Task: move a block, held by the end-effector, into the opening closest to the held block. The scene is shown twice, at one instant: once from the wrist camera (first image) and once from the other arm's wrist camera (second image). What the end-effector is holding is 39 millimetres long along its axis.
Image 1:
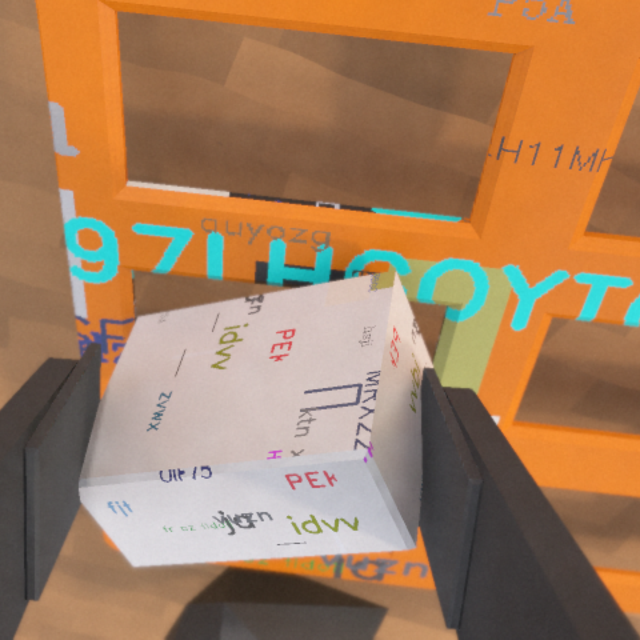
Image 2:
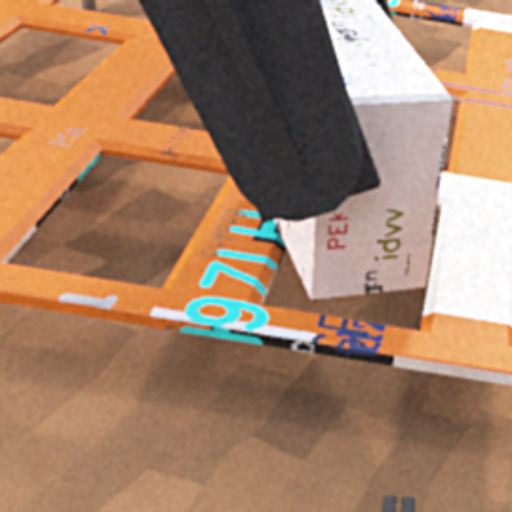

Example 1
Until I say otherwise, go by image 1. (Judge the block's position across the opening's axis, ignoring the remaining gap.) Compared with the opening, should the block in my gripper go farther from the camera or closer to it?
It should go farther from the camera.
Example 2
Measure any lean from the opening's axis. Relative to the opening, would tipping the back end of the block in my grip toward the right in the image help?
Yes
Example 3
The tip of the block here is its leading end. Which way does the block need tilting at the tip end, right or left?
Left
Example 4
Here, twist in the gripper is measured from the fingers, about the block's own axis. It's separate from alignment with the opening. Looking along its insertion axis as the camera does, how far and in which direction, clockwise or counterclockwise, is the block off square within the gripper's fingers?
It's 26° counterclockwise off square in the fingers.
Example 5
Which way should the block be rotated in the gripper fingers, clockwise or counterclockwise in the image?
Clockwise
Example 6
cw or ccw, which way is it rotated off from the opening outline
ccw
